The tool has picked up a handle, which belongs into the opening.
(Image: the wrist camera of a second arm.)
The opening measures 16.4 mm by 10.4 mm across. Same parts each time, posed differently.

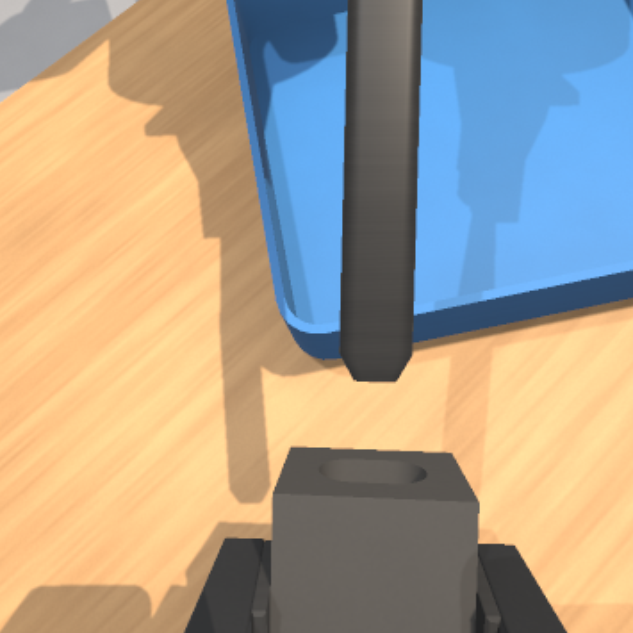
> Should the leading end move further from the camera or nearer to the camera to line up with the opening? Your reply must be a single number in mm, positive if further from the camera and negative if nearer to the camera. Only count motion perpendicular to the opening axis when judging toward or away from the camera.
0.0
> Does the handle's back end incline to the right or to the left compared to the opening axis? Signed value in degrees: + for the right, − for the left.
0.0
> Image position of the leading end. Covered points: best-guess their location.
(374, 380)
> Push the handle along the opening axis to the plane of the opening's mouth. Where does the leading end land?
(372, 470)
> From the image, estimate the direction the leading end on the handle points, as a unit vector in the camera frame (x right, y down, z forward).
[-0.02, 1.00, 0.04]

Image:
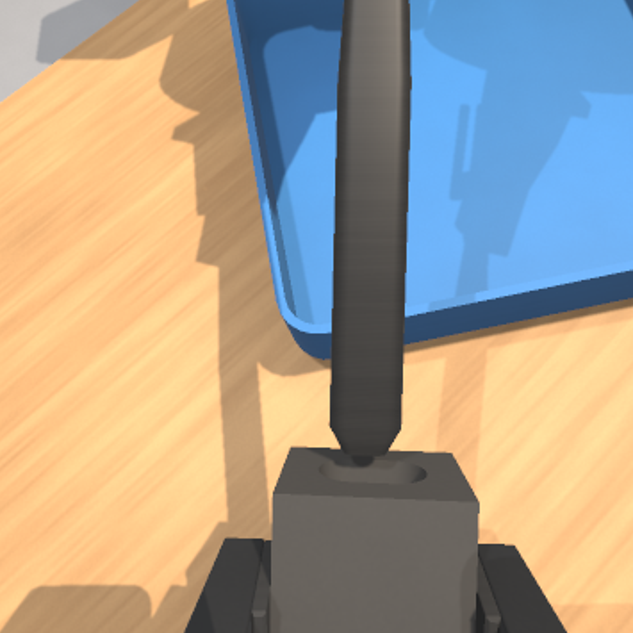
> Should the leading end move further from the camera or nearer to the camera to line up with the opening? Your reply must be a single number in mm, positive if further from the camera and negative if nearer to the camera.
-0.9
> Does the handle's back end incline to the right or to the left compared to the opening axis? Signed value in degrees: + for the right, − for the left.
0.0
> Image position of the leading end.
(364, 452)
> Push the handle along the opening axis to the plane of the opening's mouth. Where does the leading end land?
(364, 468)
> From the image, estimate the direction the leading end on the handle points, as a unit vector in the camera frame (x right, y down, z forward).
[-0.02, 1.00, 0.04]

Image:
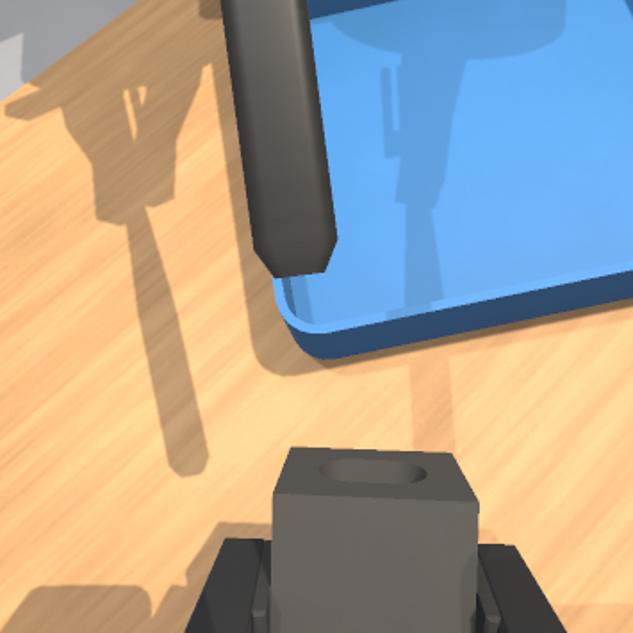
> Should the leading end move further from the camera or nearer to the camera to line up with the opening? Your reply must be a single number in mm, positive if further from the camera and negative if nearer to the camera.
11.5
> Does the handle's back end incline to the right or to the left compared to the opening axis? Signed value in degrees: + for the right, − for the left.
-8.7
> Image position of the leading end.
(299, 275)
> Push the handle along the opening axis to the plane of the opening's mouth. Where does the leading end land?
(295, 497)
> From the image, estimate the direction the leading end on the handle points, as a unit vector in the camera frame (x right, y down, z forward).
[0.13, 0.99, 0.04]

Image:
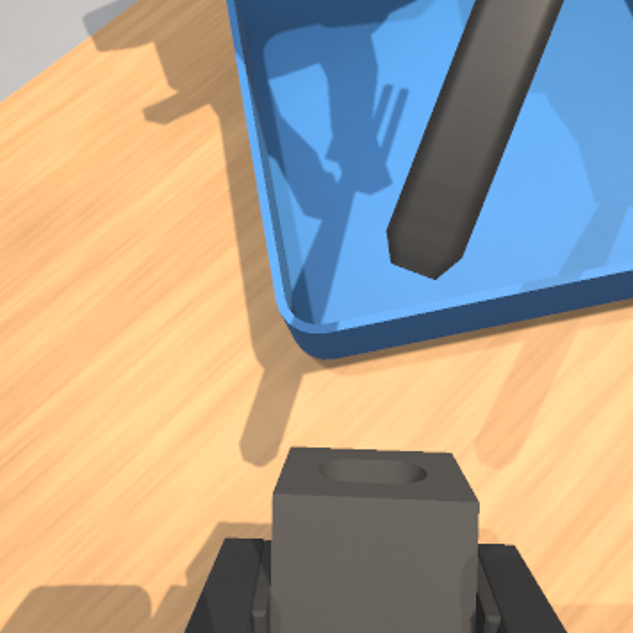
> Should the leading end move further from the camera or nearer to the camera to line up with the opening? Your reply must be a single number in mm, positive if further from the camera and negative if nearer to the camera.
6.4
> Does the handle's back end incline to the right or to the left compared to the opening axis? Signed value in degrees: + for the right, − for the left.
19.6
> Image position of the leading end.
(413, 271)
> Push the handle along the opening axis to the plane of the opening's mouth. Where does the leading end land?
(406, 488)
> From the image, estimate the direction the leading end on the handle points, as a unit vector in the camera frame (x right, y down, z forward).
[-0.36, 0.93, 0.05]

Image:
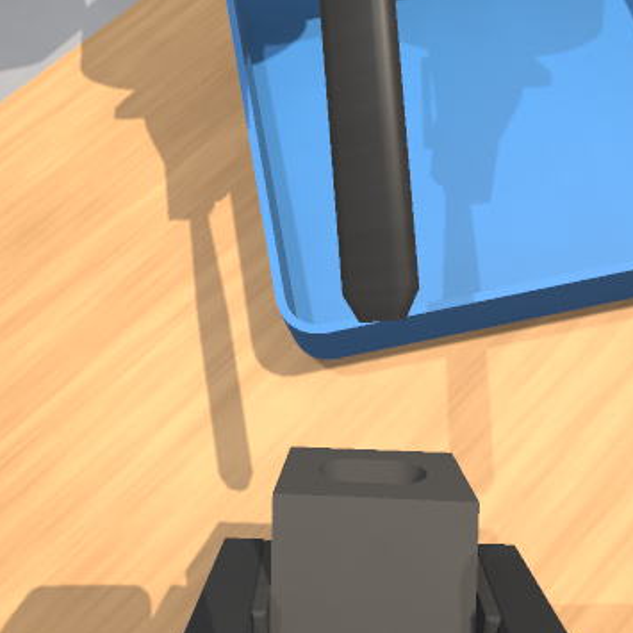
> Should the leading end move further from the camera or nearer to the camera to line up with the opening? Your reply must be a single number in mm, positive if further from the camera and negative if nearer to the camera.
8.6
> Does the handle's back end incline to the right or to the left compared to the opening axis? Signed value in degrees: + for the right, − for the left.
-6.1
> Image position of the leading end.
(382, 321)
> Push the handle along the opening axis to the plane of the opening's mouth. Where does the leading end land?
(377, 492)
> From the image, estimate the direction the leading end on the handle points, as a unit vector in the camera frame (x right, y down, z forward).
[0.08, 1.00, -0.03]

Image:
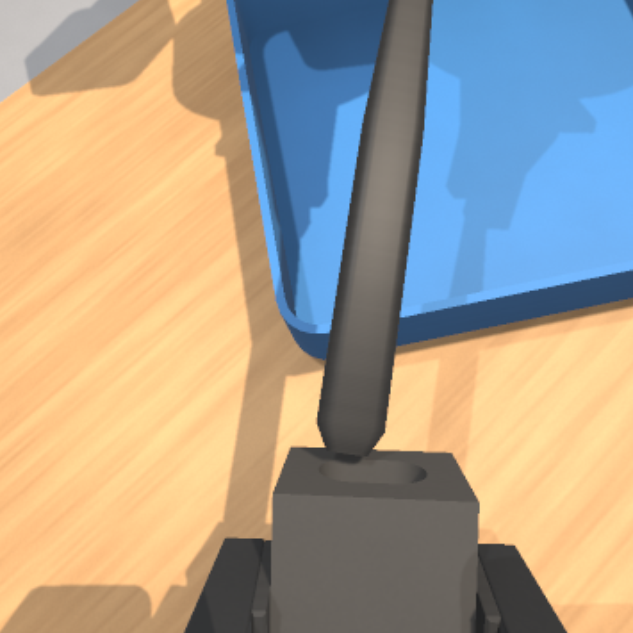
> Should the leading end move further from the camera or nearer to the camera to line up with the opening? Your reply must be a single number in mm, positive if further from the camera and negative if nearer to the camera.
-2.2
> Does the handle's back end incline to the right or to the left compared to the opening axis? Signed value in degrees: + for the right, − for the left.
6.5
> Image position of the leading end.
(346, 453)
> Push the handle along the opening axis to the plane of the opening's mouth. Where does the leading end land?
(346, 464)
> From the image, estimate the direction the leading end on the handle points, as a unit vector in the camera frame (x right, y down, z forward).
[-0.15, 0.97, -0.20]

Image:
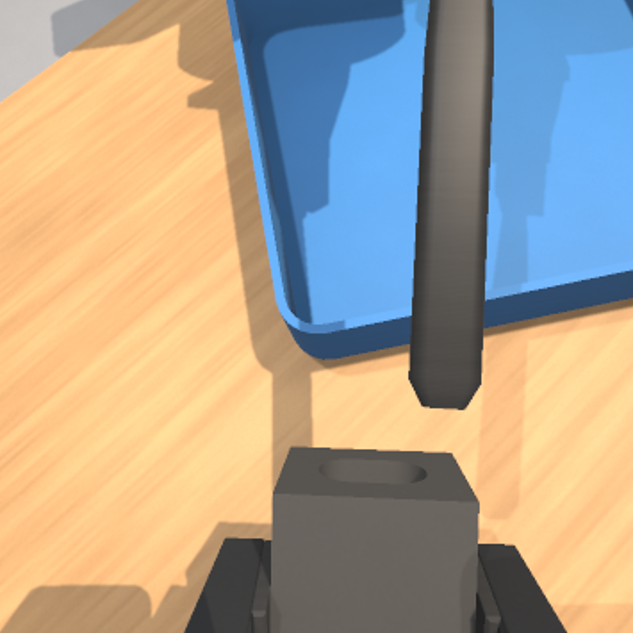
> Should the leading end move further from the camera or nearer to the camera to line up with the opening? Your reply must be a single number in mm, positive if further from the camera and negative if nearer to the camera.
-2.3
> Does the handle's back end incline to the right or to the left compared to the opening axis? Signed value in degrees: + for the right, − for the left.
1.1
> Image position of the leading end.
(443, 407)
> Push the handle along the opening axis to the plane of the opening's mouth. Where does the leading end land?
(441, 470)
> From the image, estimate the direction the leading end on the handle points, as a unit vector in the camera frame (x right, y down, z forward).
[-0.06, 1.00, -0.07]

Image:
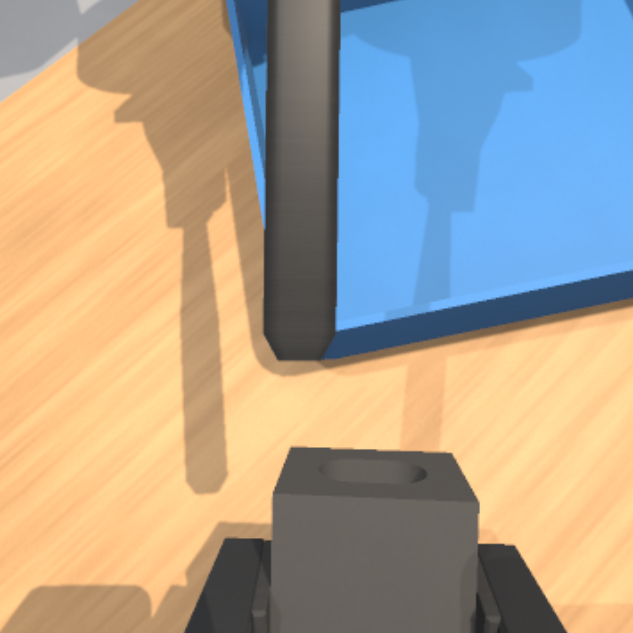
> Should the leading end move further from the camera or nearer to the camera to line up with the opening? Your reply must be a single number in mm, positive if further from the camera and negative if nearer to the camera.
0.3
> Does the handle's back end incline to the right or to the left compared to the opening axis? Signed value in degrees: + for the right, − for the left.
-0.6
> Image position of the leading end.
(299, 360)
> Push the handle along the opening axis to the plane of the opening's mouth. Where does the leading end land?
(297, 469)
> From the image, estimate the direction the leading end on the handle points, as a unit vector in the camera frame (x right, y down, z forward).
[-0.01, 1.00, 0.01]
